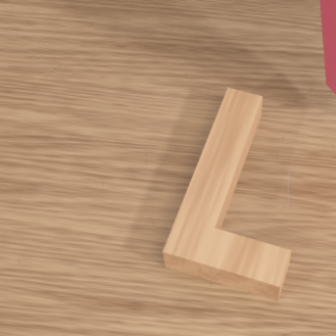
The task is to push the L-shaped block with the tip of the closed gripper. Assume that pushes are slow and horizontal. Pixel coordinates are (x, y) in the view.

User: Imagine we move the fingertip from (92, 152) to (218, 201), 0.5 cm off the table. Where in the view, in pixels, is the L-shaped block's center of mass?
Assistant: (223, 201)

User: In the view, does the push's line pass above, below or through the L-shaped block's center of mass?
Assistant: Through it

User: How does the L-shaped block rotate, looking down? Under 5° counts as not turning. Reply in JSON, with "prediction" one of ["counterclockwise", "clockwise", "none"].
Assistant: {"prediction": "none"}
